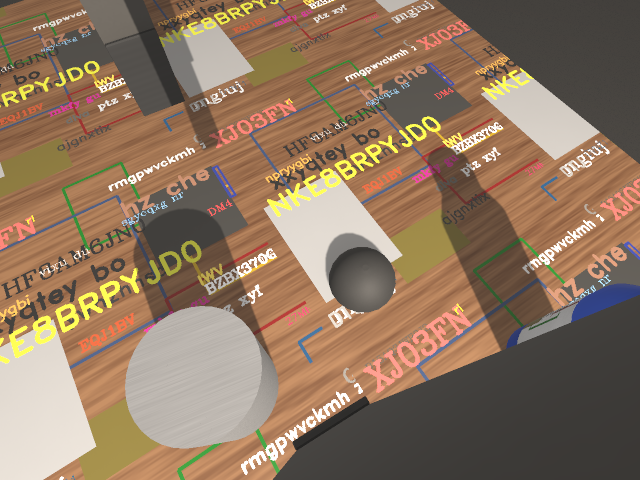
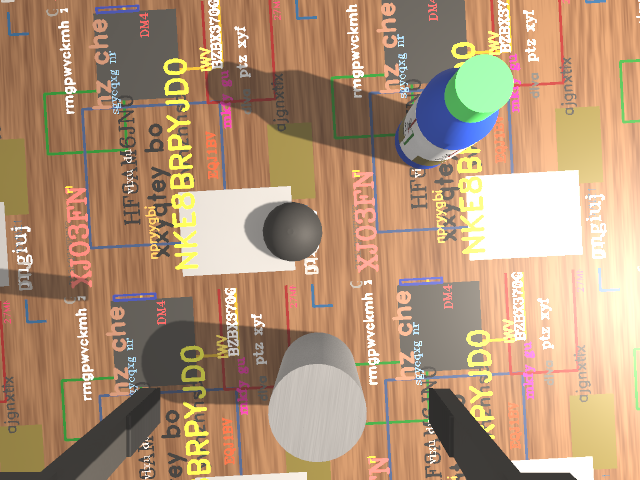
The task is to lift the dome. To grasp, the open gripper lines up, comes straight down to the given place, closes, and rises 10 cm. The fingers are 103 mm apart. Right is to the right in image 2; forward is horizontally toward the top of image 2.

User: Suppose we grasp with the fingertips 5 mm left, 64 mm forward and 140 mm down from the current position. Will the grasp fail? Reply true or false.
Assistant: true
